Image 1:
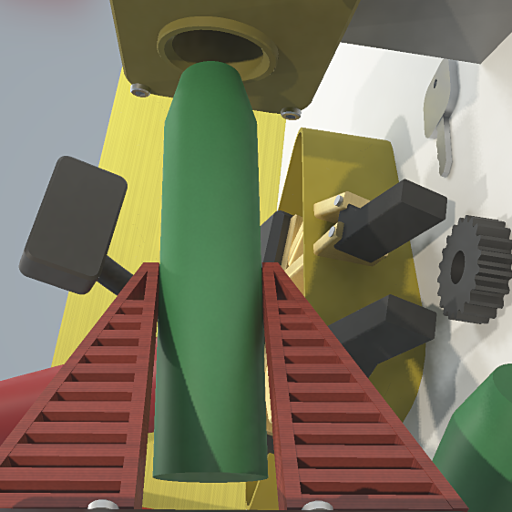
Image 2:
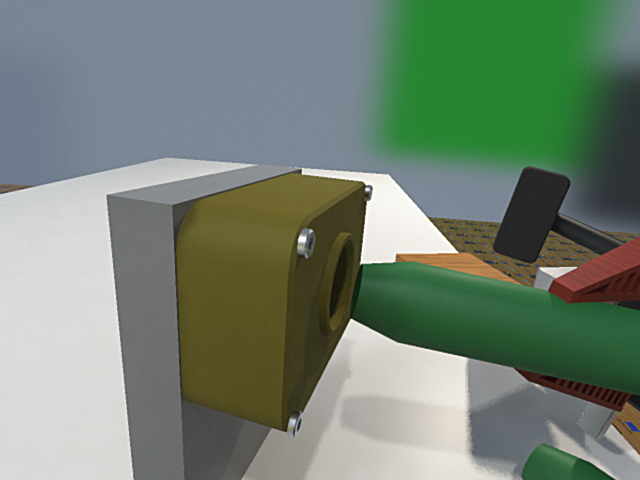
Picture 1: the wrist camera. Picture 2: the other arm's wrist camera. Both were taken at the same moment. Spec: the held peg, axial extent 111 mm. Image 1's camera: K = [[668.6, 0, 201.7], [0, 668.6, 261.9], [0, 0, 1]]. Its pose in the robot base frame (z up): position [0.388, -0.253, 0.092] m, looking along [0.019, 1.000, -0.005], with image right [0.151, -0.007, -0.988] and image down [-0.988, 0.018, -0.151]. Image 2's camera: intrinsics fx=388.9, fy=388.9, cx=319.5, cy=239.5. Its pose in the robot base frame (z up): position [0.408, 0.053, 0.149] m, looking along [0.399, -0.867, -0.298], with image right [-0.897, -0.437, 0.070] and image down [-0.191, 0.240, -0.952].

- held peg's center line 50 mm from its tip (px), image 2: [507, 323]
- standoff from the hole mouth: 5.6 mm
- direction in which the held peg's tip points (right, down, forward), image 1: [0.01, -0.92, 0.39]
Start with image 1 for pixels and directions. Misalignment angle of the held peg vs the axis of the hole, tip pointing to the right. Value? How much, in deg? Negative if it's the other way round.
-7.3
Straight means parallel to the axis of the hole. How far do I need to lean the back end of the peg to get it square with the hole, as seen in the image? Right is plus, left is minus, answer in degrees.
-7.3°
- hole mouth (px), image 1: [216, 57]
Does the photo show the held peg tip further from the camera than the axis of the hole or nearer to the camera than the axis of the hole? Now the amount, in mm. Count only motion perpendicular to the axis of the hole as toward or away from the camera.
further, 4.1 mm
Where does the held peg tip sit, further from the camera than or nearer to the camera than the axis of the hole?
further
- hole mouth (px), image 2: [342, 285]
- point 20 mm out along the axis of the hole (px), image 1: [206, 122]
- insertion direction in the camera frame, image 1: [0.15, -0.98, 0.16]
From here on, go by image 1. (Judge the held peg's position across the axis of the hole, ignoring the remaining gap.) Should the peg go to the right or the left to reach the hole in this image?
The right
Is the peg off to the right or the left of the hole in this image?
The left
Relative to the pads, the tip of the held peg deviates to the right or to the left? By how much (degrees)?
0.0°
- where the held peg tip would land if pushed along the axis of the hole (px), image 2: [339, 287]
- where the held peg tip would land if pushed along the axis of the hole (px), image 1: [213, 63]
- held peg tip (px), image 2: [356, 290]
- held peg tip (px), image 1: [210, 81]
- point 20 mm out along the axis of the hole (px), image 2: [402, 296]
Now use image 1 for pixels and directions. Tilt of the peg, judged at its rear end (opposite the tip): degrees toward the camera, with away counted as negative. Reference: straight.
13.9°
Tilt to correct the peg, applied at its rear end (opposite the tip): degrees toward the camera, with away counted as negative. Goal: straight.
-13.9°
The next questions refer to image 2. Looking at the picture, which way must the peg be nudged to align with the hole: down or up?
Up
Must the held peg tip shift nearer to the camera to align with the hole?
no
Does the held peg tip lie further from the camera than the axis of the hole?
no
